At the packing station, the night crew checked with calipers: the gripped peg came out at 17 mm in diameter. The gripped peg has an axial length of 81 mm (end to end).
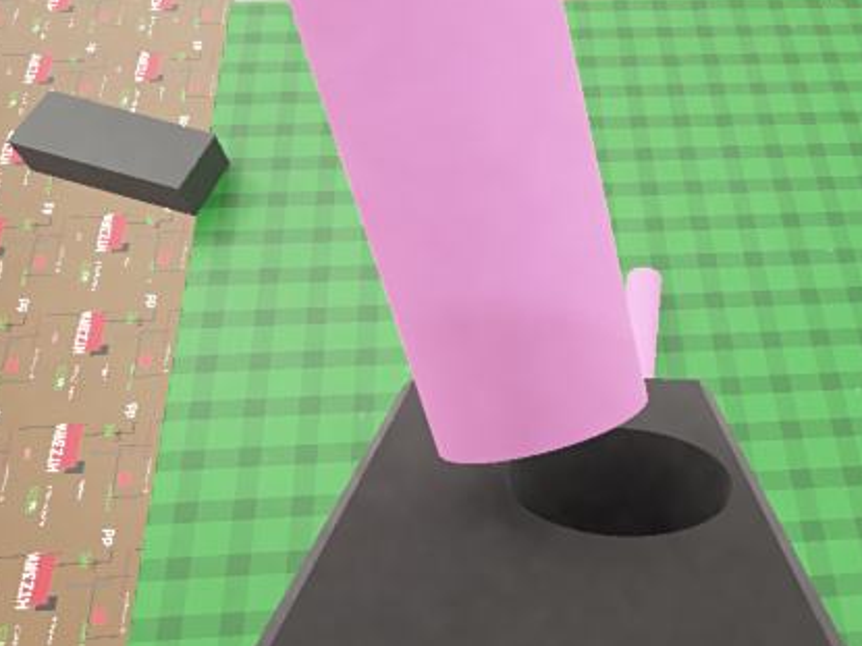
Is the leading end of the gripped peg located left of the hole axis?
yes
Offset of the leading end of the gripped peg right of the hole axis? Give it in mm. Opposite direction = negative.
-7
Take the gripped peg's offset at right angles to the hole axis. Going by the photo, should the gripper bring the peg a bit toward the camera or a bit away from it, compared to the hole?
A bit away from the camera, 4 mm.
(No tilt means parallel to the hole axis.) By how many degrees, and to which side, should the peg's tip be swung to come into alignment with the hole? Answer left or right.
16 degrees, left
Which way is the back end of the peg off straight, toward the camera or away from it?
Away from the camera, by 8°.
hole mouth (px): [618, 474]
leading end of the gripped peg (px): [542, 421]
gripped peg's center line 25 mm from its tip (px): [447, 72]
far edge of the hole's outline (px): [615, 427]
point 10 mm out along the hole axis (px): [624, 367]
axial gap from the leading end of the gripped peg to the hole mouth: 7 mm
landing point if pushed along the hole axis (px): [541, 495]
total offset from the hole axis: 8 mm
